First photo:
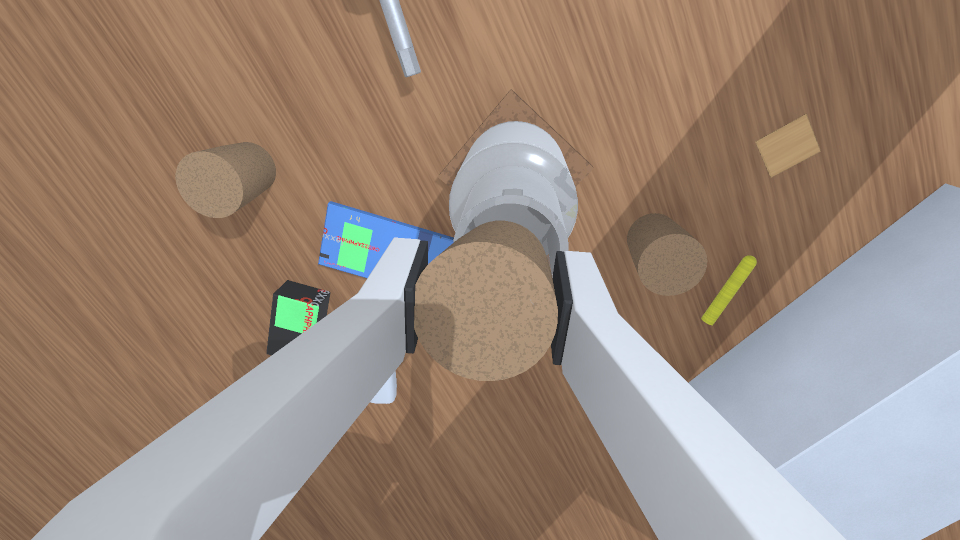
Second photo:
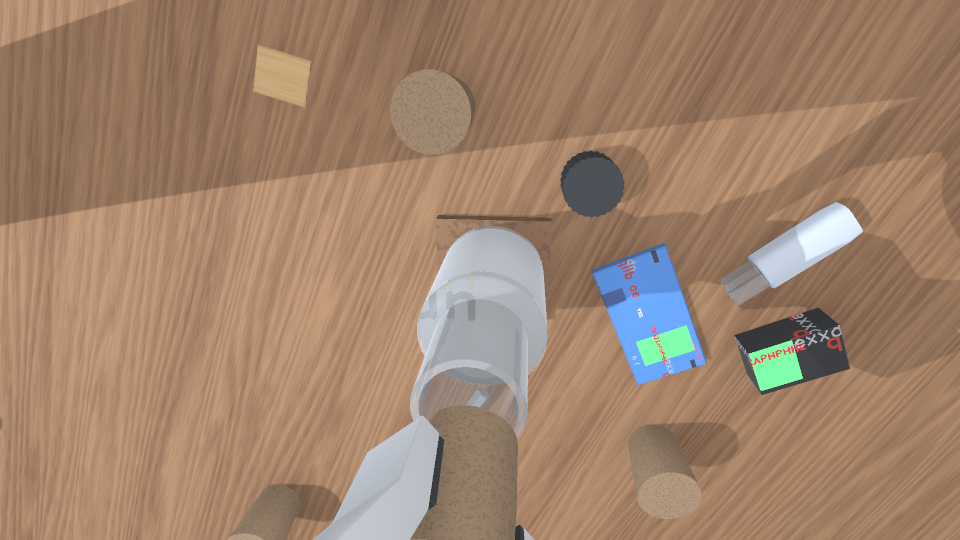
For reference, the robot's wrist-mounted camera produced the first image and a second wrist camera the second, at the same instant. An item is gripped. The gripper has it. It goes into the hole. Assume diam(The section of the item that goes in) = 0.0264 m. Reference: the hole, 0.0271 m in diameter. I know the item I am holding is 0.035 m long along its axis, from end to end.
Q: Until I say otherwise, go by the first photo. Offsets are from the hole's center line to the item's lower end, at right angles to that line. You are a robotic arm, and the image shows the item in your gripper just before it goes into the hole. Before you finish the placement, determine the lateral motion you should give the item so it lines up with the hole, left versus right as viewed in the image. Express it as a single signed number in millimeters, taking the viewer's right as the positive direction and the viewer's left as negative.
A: +2.2 mm

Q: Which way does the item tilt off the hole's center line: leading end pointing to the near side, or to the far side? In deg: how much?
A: 8° to the far side

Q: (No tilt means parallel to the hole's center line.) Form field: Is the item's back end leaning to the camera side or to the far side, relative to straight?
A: The back end leans 8° to the camera side.

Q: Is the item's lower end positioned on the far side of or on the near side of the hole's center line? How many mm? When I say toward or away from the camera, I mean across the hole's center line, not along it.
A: 0.5 mm to the far side

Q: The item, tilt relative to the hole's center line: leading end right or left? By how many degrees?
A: 4° right
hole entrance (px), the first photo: (510, 251)
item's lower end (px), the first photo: (500, 266)
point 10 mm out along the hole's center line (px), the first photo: (509, 265)
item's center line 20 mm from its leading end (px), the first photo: (492, 290)
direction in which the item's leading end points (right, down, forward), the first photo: [0.12, -0.27, 0.96]
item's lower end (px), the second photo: (470, 440)
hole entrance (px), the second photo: (468, 410)
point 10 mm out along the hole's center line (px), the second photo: (463, 435)
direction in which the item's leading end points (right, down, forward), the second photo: [0.15, -0.50, 0.86]
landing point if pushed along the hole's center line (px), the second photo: (474, 415)
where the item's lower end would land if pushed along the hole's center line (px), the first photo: (502, 252)
